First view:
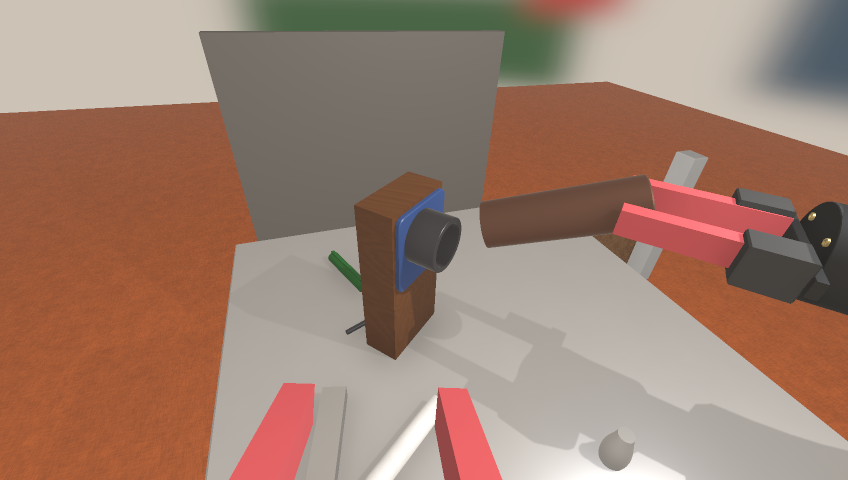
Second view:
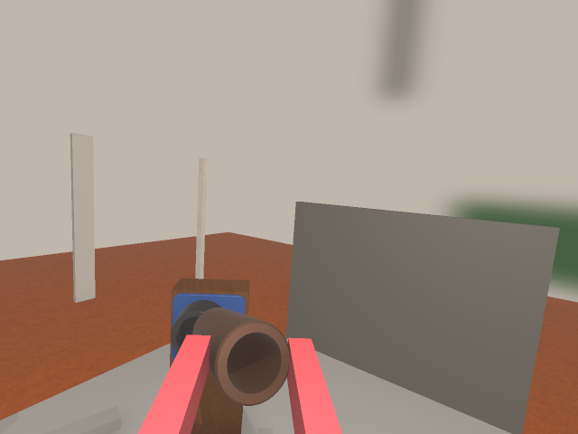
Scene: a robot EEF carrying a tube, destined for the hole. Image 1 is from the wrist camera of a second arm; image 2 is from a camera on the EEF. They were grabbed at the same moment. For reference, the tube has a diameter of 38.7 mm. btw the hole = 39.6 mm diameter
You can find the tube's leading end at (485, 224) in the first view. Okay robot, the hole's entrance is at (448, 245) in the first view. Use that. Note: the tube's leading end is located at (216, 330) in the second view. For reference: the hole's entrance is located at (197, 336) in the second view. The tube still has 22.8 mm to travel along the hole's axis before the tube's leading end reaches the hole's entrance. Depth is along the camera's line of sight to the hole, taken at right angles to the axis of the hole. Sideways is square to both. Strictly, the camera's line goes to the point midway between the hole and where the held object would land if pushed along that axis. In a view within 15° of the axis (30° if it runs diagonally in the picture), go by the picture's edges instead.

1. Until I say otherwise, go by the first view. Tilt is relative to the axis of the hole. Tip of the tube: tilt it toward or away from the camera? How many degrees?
Away, 2°
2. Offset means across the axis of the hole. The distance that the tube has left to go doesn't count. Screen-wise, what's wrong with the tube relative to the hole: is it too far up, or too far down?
It's too far up on the screen.
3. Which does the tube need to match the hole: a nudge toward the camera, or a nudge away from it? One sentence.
It needs a nudge toward the camera.
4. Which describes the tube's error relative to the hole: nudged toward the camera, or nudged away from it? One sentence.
It's nudged away from the camera.
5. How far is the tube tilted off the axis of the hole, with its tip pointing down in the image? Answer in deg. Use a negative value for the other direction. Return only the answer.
26
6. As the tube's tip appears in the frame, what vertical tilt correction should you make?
Tip tilted up
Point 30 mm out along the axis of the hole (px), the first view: (480, 257)
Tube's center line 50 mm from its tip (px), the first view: (549, 215)
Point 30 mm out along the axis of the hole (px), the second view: (189, 355)
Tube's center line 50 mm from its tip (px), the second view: (228, 340)
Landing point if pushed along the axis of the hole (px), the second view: (220, 318)
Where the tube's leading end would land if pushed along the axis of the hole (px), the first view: (460, 216)
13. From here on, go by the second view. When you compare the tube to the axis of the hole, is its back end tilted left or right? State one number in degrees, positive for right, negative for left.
10
